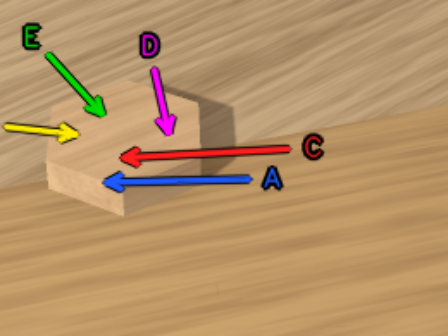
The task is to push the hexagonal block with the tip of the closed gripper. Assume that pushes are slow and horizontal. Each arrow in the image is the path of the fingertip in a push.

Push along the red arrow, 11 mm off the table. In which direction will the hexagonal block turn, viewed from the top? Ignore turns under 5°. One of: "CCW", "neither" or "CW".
CW
